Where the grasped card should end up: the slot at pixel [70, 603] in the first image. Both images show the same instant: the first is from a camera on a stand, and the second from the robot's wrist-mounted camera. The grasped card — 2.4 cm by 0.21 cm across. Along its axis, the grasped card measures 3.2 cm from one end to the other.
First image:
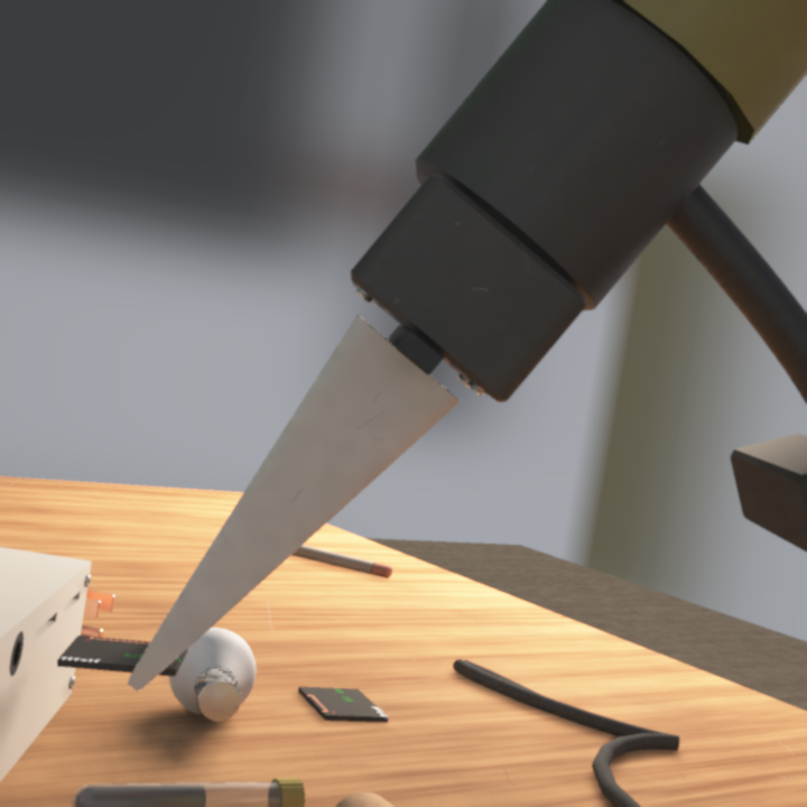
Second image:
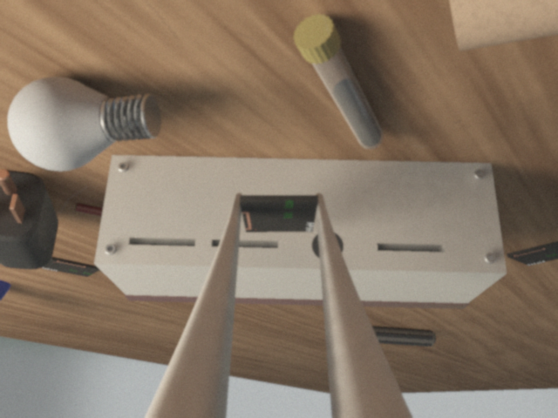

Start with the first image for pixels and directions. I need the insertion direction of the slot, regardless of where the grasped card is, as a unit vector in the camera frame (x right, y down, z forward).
[-0.99, -0.16, -0.05]

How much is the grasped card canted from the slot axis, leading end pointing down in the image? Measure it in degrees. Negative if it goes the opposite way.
4

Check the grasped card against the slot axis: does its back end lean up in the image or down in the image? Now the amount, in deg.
Up, 4°

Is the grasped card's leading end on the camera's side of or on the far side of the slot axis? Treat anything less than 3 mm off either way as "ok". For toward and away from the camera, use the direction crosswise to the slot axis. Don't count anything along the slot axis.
Camera's side

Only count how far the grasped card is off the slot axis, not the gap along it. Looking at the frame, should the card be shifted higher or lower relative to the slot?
Higher

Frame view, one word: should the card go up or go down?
up

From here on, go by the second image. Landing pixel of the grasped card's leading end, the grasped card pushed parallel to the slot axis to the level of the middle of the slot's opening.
(279, 238)

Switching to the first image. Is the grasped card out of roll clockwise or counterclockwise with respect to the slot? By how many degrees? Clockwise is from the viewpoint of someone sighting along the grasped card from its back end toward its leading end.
Counterclockwise, 1°

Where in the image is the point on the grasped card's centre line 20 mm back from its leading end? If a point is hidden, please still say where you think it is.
(139, 656)

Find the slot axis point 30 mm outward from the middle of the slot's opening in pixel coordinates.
(165, 617)

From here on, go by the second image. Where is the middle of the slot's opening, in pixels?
(162, 241)

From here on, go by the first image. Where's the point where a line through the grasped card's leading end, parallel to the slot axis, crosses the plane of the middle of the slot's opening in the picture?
(33, 645)

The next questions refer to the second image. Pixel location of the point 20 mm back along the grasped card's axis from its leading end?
(279, 211)

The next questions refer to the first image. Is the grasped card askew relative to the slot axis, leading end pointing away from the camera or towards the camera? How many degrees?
Away, 1°

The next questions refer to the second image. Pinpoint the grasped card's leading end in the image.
(279, 229)

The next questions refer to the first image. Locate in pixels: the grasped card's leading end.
(67, 650)

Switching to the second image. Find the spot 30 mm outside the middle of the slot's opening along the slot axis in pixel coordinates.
(144, 210)

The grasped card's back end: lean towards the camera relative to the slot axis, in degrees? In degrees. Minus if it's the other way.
3
